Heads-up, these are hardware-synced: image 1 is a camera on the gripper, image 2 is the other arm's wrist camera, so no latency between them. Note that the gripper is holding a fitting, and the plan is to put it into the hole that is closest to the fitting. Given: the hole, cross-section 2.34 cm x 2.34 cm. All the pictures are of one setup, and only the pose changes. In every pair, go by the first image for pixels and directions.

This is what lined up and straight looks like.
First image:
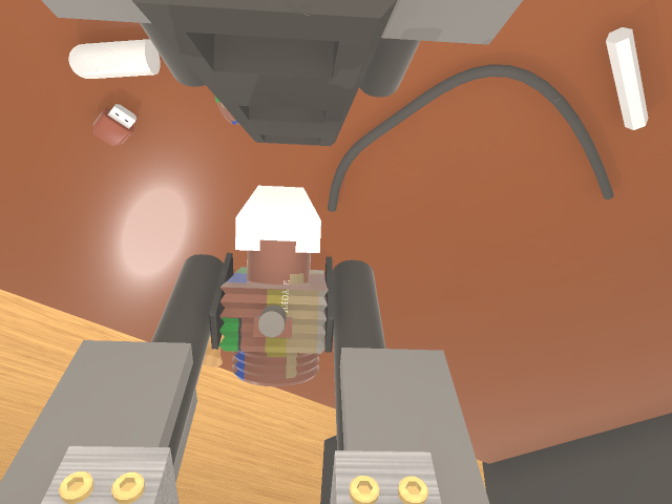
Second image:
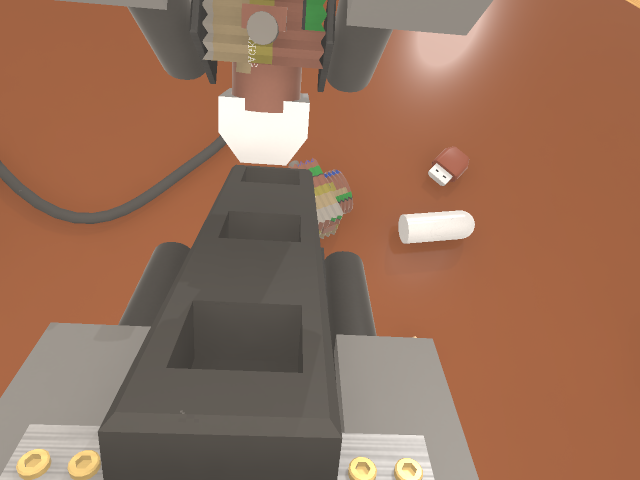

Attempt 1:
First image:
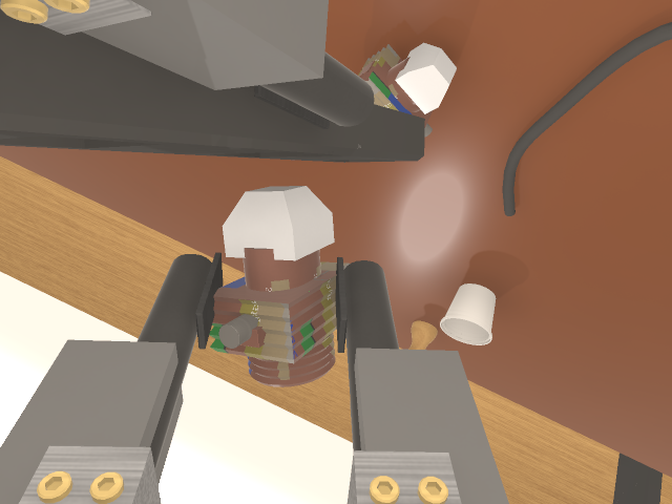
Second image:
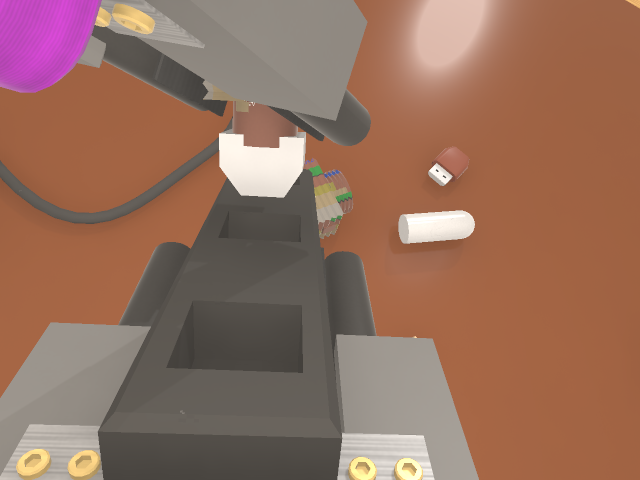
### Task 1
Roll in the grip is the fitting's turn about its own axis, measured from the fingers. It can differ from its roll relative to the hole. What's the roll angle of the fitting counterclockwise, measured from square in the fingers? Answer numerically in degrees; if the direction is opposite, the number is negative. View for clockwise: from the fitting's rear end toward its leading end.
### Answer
+29
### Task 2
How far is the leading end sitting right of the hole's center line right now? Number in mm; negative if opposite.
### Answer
+2
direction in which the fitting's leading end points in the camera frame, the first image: [-0.07, -0.97, -0.22]

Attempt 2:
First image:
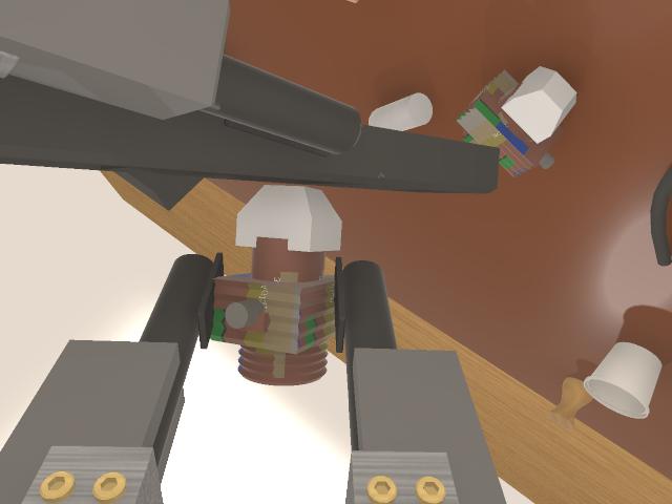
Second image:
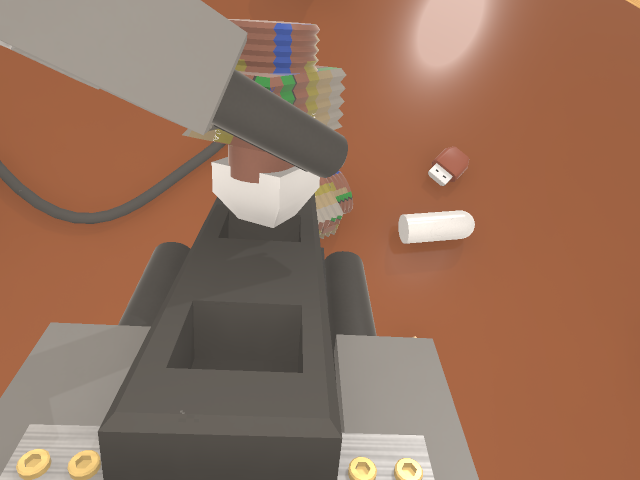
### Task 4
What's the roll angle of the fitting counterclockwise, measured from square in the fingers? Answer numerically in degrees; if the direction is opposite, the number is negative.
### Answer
+24
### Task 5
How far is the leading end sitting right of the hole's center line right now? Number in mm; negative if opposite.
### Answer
+2
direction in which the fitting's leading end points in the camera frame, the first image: [0.06, -1.00, -0.05]

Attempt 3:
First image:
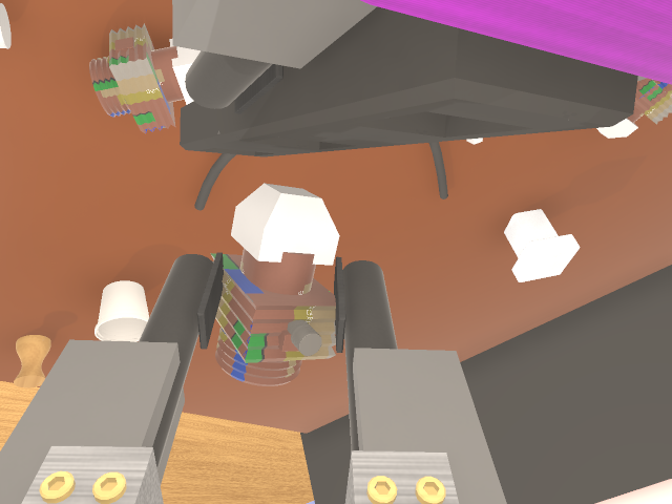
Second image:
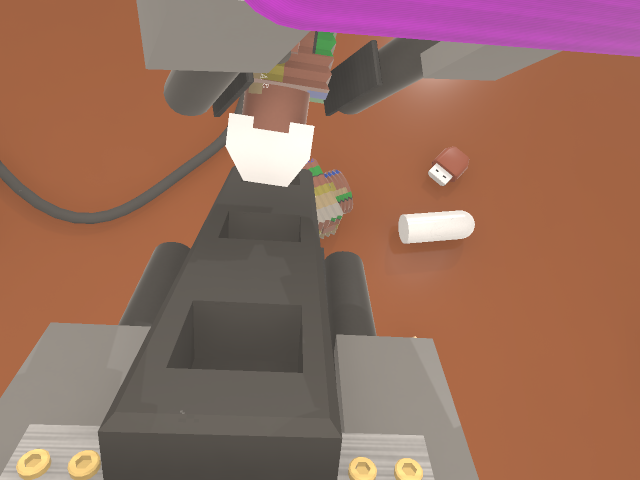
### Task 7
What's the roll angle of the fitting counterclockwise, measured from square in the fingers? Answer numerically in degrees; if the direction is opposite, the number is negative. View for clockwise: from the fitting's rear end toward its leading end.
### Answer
-27
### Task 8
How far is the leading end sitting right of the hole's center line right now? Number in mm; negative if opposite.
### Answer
-2
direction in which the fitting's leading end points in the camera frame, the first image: [0.22, -0.95, -0.24]

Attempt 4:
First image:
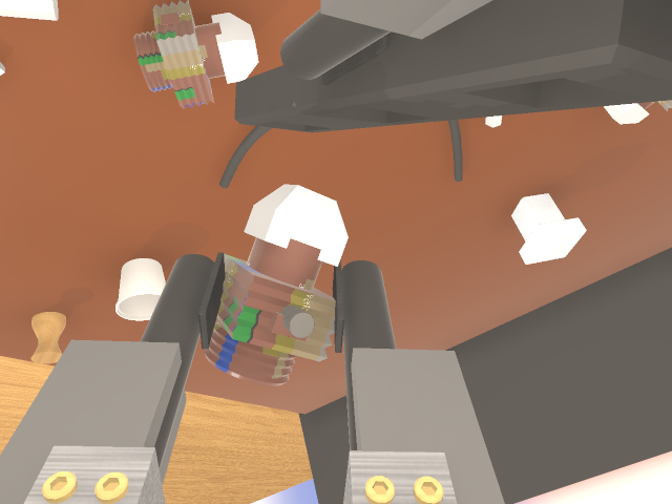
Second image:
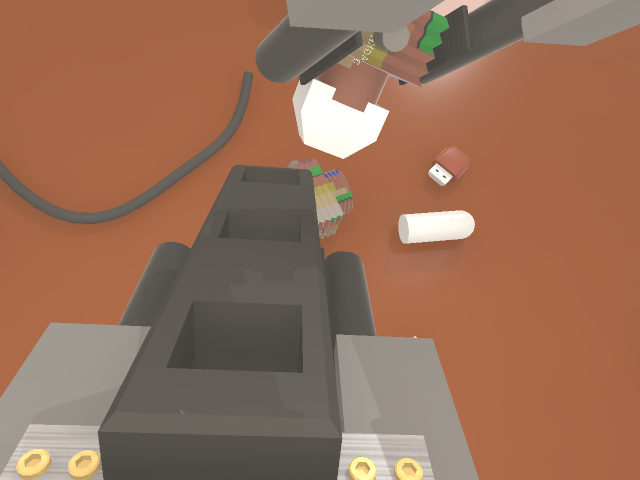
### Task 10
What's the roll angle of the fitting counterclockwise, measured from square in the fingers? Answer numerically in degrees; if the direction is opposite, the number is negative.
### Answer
-22
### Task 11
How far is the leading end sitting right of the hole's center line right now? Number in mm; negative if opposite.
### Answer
-18
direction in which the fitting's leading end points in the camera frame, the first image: [0.34, -0.94, 0.01]

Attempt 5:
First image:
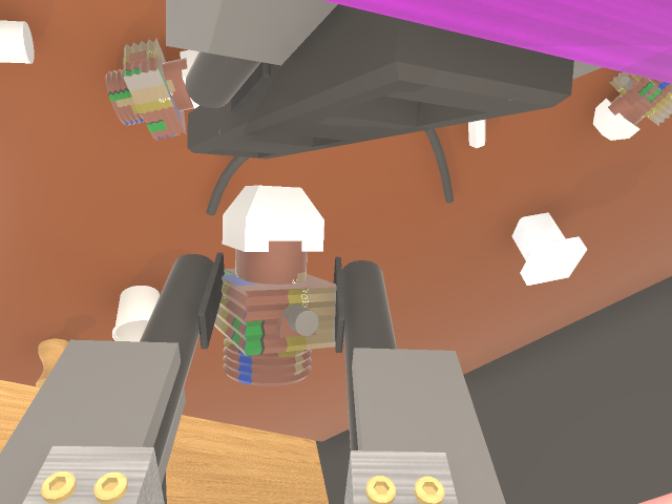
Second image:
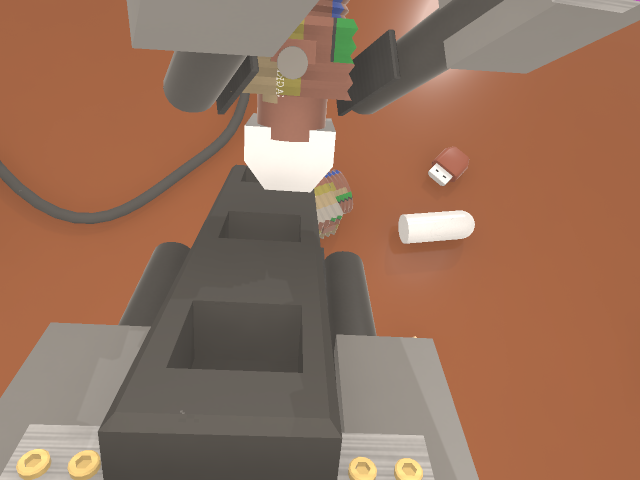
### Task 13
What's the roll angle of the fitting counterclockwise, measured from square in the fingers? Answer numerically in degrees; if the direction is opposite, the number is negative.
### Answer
-24
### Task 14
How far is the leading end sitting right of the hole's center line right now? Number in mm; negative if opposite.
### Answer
-6
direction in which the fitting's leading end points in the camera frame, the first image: [0.04, -0.99, -0.10]
